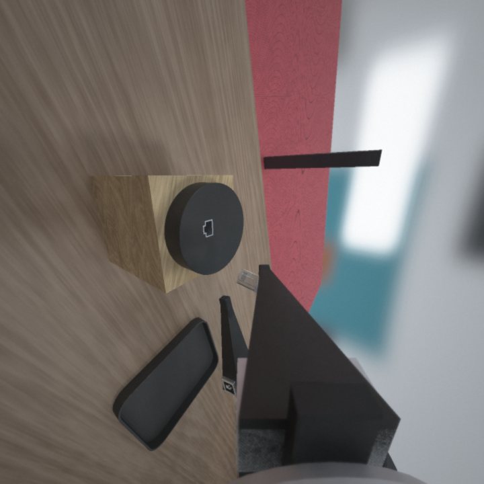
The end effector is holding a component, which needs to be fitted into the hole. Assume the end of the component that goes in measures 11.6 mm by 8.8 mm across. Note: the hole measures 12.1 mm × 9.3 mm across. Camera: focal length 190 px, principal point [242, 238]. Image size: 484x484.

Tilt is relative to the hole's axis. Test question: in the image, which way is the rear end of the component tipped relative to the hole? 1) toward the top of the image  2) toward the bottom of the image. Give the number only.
2

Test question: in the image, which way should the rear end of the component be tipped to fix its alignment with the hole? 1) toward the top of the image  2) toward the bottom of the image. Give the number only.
1

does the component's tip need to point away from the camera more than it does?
yes

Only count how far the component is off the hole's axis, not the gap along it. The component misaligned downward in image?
Yes

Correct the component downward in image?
No

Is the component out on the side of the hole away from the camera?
Yes

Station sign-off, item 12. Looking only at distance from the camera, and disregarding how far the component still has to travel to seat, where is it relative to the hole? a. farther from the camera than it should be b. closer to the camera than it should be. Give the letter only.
a

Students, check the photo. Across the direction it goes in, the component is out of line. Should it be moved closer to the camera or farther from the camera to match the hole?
Closer
